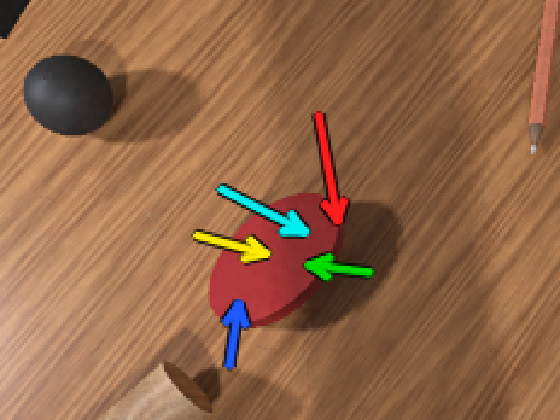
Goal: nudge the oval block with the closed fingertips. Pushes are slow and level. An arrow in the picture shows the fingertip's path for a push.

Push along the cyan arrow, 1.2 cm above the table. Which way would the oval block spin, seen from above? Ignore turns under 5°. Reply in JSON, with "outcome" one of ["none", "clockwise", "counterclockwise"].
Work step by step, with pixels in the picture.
The push goes from (221, 189) to (304, 231).
In the picture, it goes mostly right.
The center of mass is at (278, 260).
The push's line passes above the center of mass.
Pushing right, above the center of mass, turns it clockwise.
Answer: {"outcome": "clockwise"}
